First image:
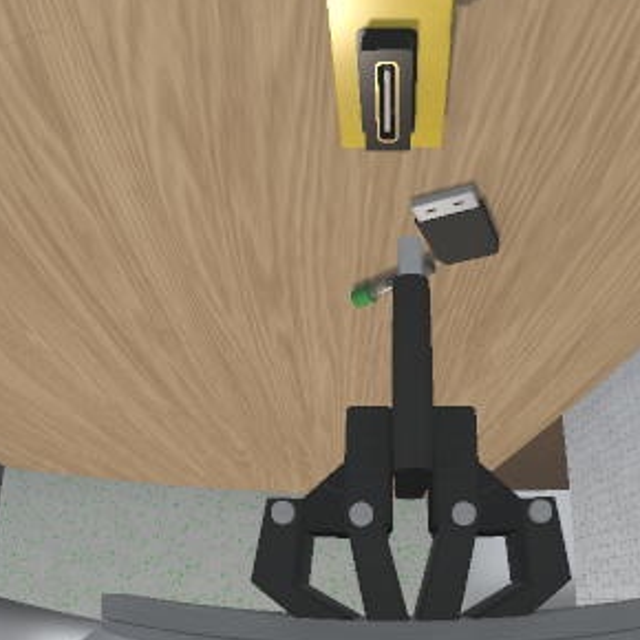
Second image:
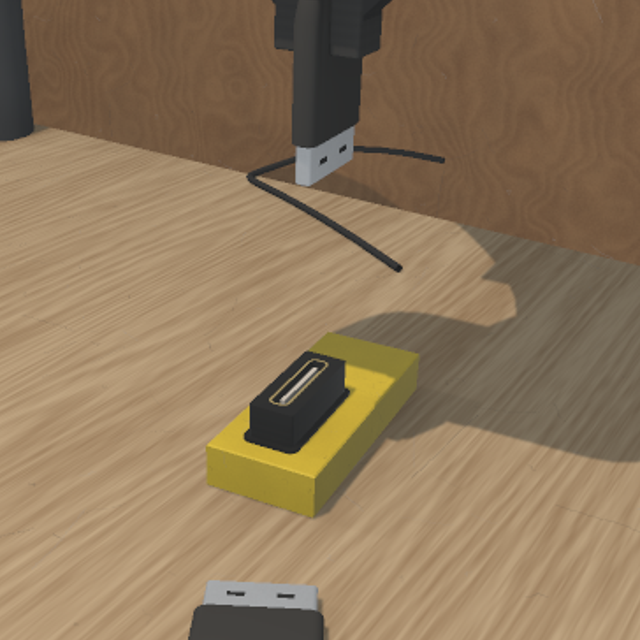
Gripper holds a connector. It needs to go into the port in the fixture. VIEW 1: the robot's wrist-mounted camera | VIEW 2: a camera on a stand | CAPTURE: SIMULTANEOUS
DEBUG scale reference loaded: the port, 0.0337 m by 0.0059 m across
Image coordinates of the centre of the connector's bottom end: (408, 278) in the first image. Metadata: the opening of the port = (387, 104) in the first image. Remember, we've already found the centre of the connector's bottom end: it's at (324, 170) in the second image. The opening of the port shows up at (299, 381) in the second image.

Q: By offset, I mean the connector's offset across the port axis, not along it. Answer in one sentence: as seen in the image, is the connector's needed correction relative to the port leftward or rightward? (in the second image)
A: Its needed correction is leftward.
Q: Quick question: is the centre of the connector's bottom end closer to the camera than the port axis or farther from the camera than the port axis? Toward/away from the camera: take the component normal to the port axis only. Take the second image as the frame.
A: closer
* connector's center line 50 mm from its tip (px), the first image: (411, 479)
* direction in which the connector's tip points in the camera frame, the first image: [0.00, -0.93, 0.37]
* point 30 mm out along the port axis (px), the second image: (302, 303)
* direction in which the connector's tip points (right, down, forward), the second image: [-0.03, 0.86, 0.51]
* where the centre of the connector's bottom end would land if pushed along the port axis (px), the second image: (316, 385)
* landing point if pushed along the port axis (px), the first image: (405, 103)
